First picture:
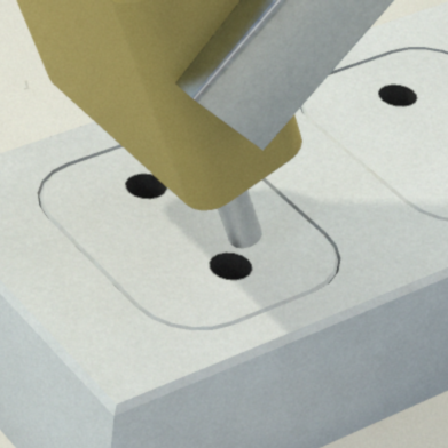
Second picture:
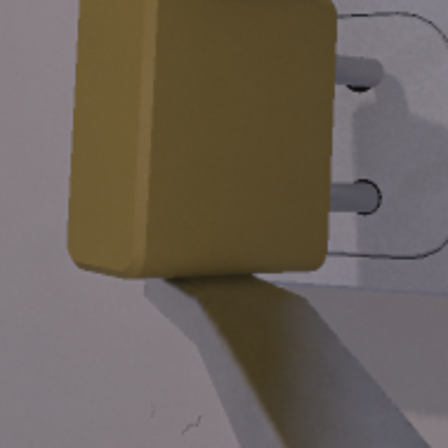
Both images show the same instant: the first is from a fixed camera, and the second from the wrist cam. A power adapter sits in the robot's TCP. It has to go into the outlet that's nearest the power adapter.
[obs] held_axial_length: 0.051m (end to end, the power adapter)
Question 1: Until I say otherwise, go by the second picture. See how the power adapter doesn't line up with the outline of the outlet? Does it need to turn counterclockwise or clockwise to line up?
counterclockwise
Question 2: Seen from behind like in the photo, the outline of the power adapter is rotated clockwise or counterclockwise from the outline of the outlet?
clockwise
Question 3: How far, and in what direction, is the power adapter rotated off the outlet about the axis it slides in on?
2 degrees clockwise
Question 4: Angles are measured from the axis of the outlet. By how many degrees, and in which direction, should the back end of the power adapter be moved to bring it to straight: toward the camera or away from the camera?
20°, toward the camera
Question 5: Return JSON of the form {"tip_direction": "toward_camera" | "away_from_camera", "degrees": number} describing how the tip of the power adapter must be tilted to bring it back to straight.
{"tip_direction": "away_from_camera", "degrees": 20}
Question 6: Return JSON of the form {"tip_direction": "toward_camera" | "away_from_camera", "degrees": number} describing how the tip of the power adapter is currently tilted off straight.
{"tip_direction": "toward_camera", "degrees": 20}
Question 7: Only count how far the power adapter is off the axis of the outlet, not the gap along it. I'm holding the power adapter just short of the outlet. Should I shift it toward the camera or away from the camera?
I should shift it away from the camera.
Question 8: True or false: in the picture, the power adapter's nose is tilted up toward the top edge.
False
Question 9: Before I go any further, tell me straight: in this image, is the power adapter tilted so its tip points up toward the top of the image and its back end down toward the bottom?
No
